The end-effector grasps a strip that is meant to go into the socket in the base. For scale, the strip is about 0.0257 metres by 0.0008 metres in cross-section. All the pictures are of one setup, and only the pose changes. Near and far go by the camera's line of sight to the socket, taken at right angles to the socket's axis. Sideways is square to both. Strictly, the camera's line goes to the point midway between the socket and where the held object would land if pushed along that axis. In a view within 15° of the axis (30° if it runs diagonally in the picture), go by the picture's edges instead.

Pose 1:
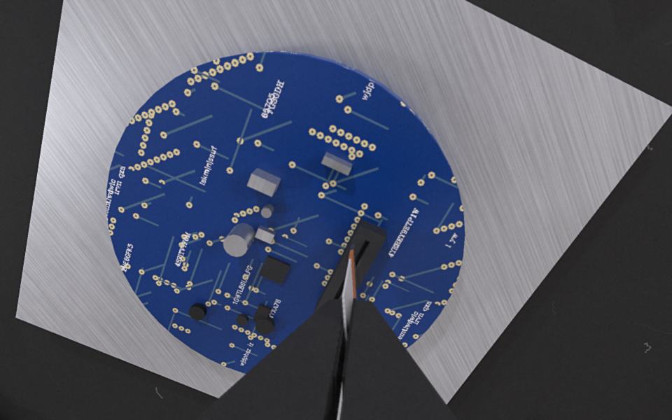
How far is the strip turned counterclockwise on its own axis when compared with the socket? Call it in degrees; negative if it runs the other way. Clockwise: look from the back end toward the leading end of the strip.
28
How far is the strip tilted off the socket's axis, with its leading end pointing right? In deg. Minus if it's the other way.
1
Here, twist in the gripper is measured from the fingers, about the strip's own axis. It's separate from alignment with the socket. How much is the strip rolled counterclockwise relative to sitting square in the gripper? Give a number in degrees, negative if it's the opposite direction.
3
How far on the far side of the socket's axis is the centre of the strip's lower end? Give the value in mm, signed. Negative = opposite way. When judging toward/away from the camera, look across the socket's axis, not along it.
1.1
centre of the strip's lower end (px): (355, 284)
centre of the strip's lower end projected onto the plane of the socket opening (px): (355, 281)
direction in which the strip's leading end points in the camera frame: [0.09, -0.32, 0.94]

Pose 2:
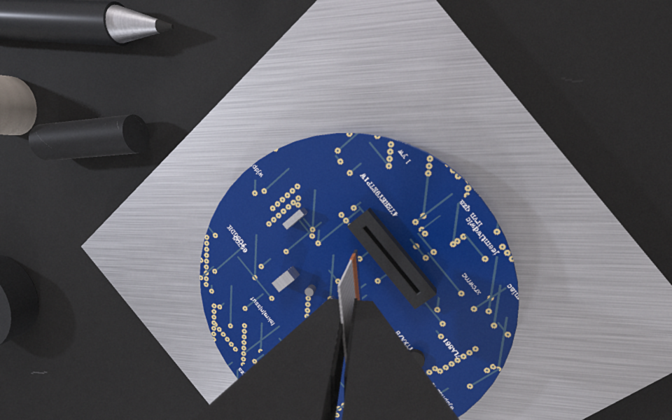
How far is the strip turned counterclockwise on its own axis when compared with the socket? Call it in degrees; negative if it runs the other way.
-35
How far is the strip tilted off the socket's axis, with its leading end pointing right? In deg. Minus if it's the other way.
-4
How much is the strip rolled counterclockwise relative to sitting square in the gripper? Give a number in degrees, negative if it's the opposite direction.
6
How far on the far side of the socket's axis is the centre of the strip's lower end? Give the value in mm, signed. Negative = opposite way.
9.8
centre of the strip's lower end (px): (359, 292)
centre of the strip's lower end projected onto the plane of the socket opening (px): (365, 280)
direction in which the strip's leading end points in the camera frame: [0.16, -0.19, 0.97]

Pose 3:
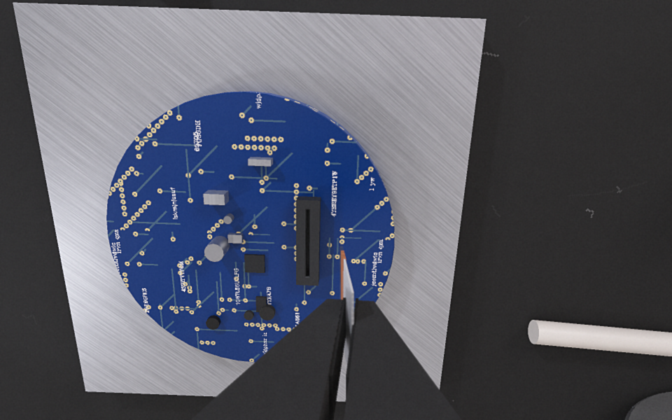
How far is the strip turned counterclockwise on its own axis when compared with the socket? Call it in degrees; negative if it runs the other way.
2
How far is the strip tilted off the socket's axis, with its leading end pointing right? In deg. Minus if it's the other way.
-6
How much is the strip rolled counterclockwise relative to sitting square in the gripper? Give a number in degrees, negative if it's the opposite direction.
0
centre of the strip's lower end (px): (341, 286)
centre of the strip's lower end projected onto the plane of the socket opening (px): (342, 245)
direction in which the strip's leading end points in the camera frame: [-0.09, -0.28, 0.96]

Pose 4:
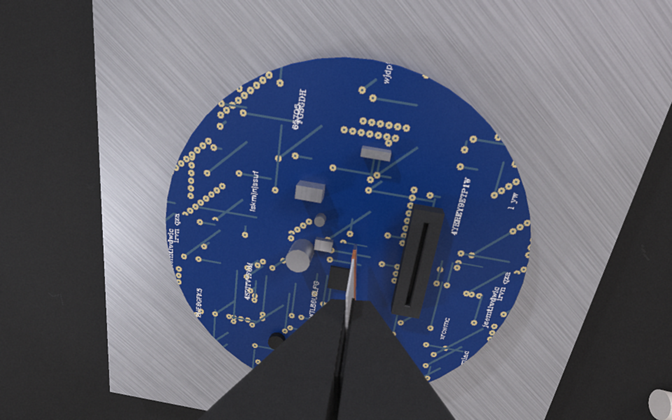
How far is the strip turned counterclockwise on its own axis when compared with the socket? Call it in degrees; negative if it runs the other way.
9
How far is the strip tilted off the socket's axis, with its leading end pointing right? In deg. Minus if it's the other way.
0
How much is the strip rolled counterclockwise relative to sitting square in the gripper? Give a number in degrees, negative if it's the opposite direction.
0
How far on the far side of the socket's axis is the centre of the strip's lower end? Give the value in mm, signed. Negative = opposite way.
5.9
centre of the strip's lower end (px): (355, 284)
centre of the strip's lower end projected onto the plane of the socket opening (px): (355, 284)
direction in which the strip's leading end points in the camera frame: [0.09, -0.32, 0.94]

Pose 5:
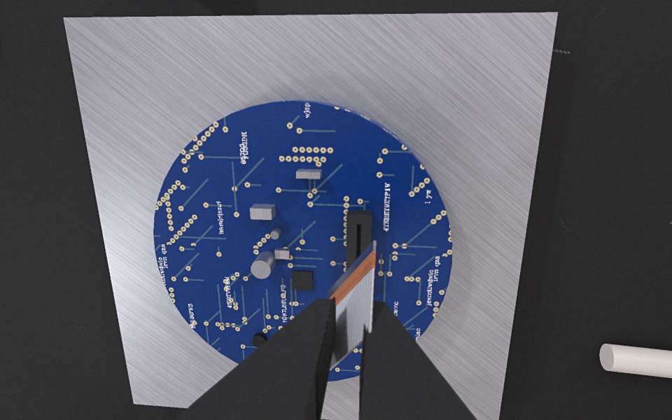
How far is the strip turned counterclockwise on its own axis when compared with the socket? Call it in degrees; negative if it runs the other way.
-32
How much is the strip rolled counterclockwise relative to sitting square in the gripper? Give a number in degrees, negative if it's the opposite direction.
-32
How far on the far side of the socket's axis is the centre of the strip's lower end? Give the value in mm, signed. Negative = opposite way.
-7.9
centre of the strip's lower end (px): (350, 267)
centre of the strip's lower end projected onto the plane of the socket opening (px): (356, 238)
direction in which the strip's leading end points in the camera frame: [0.09, -0.64, 0.77]

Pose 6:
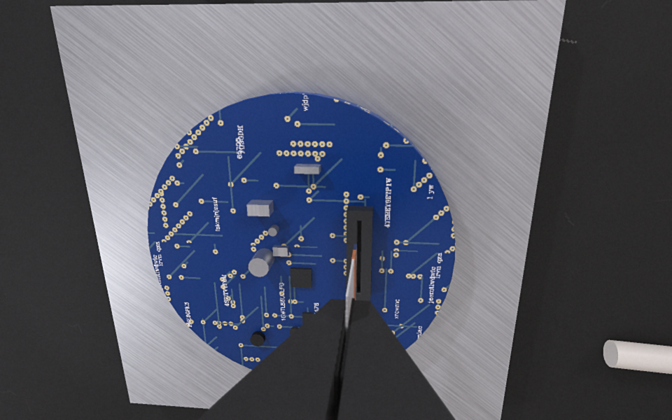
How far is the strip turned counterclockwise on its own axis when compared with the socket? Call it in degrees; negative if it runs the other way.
0
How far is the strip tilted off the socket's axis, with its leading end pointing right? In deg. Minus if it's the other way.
0
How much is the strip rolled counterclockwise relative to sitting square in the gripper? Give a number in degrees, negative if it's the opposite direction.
0
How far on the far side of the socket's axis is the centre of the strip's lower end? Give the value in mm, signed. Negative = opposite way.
0.0
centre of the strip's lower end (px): (355, 284)
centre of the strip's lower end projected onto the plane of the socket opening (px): (358, 258)
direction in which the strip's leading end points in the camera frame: [0.09, -0.32, 0.94]

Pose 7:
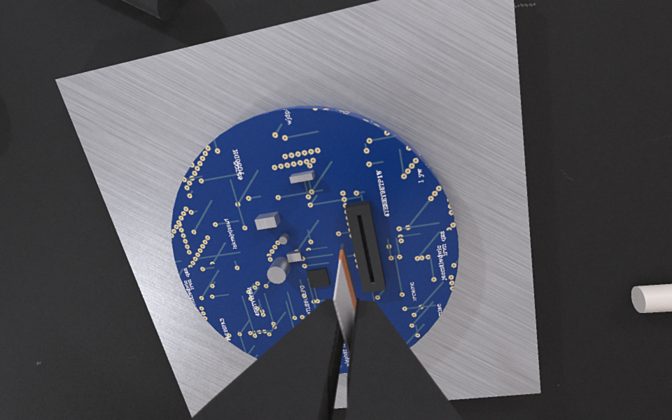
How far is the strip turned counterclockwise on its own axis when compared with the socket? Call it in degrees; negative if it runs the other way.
1
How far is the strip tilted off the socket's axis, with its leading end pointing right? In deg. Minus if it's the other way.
-3
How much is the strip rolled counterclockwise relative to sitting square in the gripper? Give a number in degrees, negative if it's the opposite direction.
13
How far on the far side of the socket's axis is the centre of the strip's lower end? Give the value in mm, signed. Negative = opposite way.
-1.5
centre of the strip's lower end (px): (352, 283)
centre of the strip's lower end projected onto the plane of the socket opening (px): (359, 245)
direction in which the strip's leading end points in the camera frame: [0.06, -0.35, 0.93]

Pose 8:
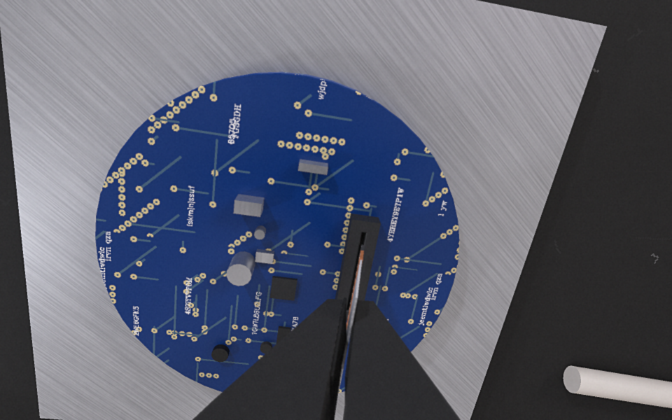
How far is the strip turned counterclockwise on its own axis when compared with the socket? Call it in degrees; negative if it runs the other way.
0
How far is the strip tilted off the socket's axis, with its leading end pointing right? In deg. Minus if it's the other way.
8
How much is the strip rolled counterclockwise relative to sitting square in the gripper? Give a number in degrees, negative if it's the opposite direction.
-9
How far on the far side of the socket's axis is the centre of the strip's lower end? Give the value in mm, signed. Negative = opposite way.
2.1
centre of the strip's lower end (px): (355, 284)
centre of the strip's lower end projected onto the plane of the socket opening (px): (354, 280)
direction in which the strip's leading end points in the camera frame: [0.09, -0.32, 0.94]
